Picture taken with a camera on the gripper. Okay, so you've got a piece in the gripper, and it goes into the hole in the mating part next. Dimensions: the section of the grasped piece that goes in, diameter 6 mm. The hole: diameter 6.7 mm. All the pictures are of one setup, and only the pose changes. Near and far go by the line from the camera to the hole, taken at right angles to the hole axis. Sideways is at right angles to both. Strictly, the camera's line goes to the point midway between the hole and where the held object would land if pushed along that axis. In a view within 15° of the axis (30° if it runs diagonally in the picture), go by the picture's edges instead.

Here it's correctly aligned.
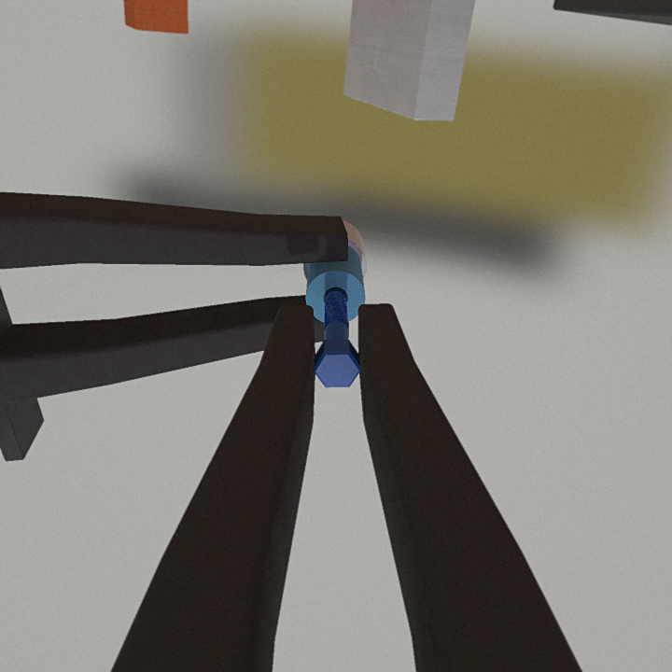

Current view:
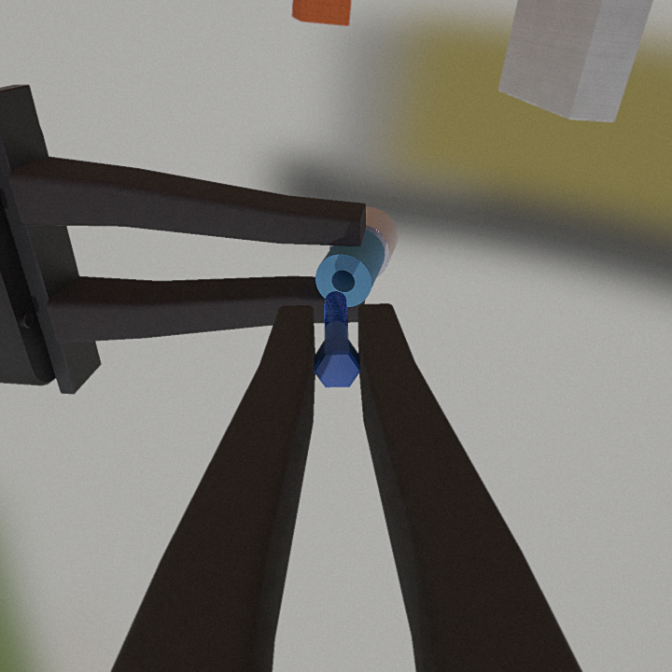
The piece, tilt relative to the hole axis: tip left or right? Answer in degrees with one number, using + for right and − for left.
-13
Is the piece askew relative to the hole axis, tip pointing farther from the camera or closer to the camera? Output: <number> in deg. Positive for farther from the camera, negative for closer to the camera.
7
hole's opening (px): (343, 281)
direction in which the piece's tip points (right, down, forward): [-0.01, -0.49, 0.87]

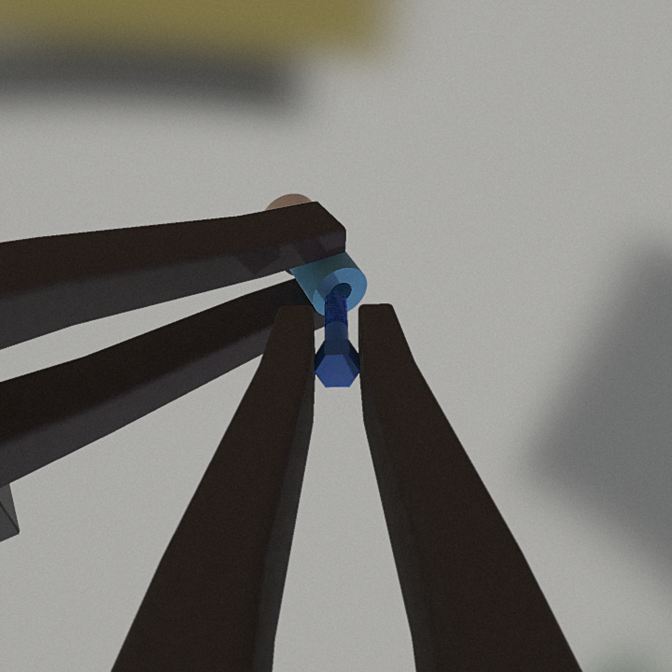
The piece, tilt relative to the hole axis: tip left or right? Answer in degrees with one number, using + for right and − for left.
14
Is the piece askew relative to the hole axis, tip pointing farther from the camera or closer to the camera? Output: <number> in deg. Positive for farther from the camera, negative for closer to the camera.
25
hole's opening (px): (340, 292)
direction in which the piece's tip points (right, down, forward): [-0.01, -0.49, 0.87]

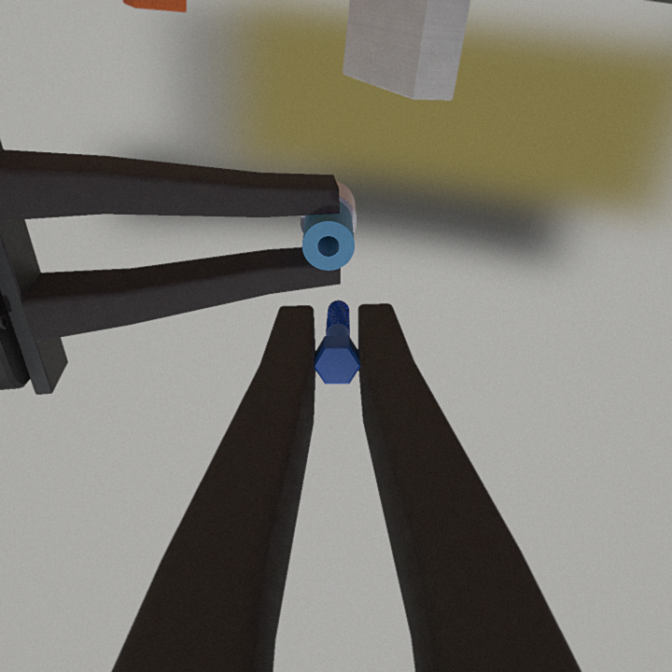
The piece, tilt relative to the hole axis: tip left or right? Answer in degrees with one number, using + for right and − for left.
1
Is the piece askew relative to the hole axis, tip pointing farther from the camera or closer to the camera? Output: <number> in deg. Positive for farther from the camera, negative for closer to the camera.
8
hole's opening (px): (328, 246)
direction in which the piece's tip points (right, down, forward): [0.01, -0.39, 0.92]

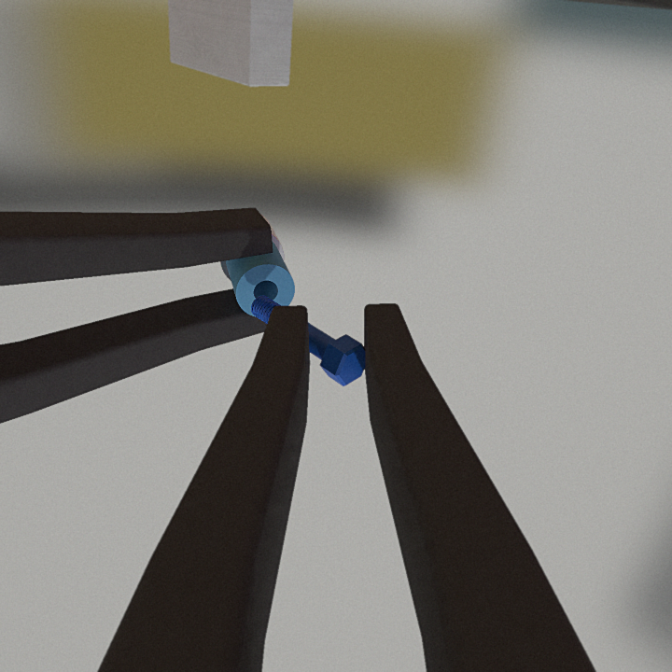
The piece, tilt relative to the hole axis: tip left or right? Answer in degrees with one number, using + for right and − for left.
-25
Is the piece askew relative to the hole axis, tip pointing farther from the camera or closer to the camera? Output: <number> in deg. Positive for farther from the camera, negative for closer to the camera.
-9
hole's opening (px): (265, 291)
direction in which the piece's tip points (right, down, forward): [-0.68, -0.42, 0.60]

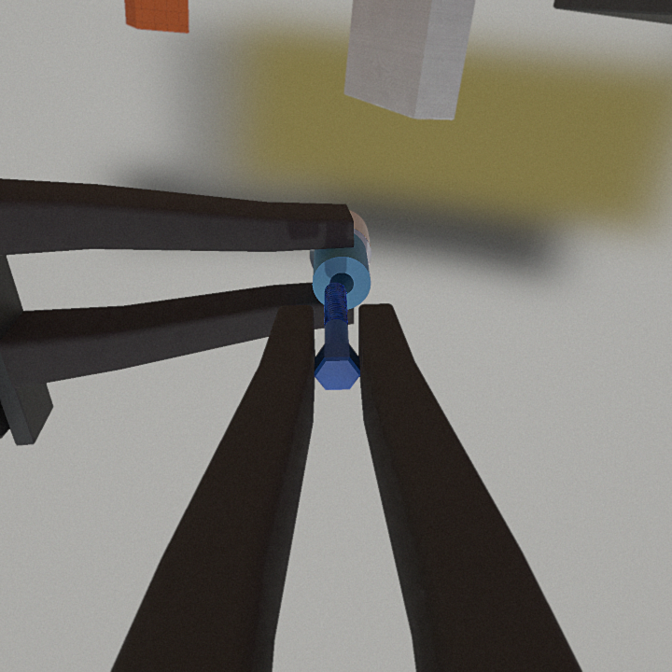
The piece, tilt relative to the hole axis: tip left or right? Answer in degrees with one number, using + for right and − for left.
0
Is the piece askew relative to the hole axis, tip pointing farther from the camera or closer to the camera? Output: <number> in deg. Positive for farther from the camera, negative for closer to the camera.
-7
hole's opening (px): (341, 284)
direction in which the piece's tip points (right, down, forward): [-0.01, -0.59, 0.81]
